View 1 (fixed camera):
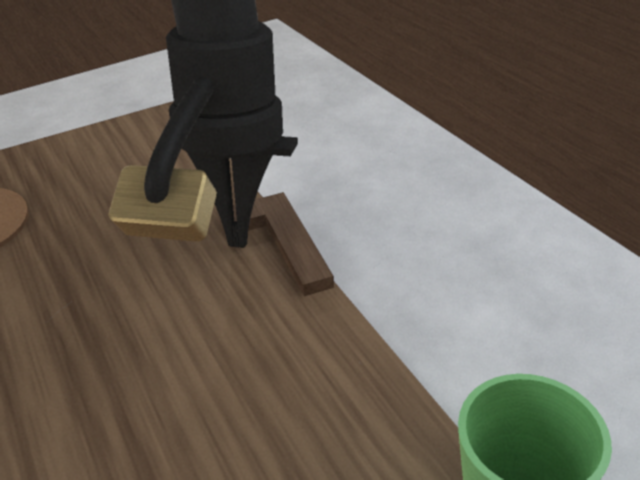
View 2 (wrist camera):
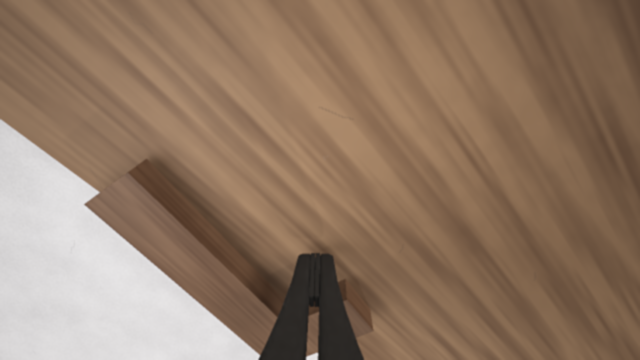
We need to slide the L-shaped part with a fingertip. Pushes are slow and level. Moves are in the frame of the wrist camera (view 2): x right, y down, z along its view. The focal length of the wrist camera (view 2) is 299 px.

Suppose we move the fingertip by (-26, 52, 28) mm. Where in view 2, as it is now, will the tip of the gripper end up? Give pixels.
(264, 349)

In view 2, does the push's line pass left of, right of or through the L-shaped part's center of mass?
Right of it

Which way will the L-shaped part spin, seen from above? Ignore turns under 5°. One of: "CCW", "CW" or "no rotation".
CW

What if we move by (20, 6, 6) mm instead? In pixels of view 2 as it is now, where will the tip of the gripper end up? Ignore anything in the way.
(363, 267)
